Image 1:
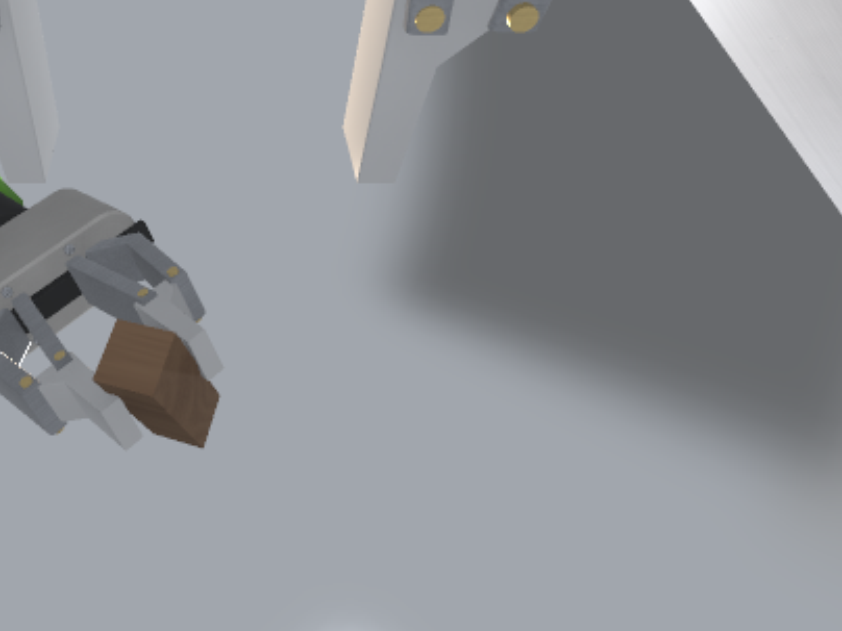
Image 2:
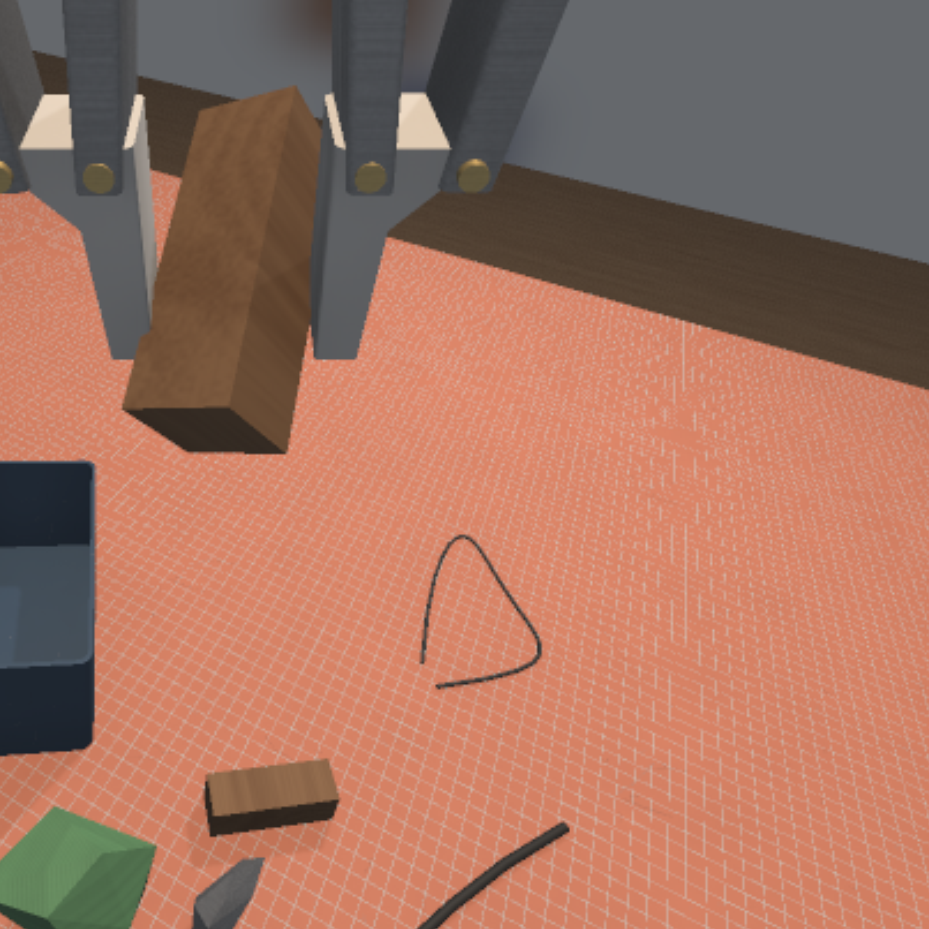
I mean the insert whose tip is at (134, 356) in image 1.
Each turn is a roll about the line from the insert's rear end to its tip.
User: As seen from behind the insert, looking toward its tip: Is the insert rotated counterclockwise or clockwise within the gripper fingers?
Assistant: Clockwise
